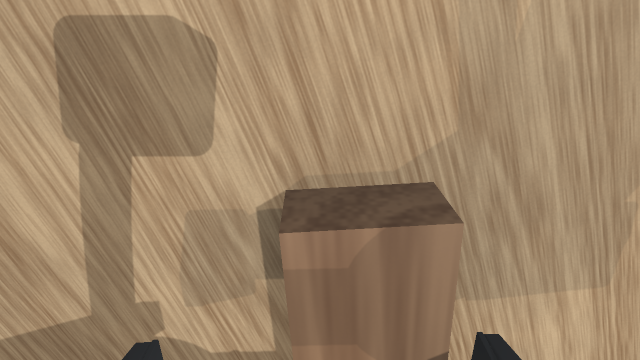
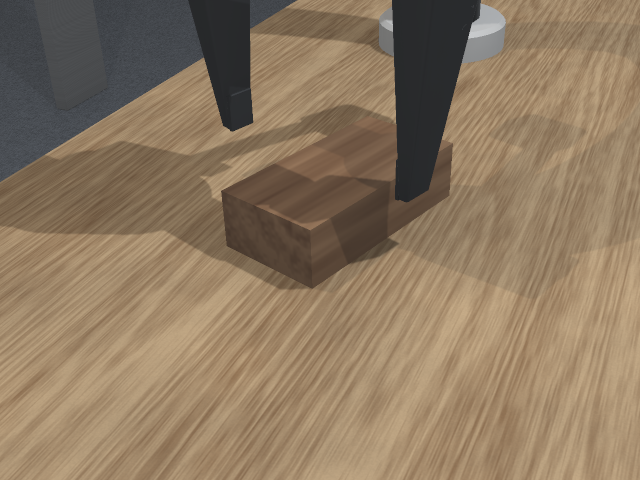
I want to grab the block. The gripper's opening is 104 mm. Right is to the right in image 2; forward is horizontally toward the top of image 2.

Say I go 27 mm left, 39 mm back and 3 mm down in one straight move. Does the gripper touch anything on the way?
No
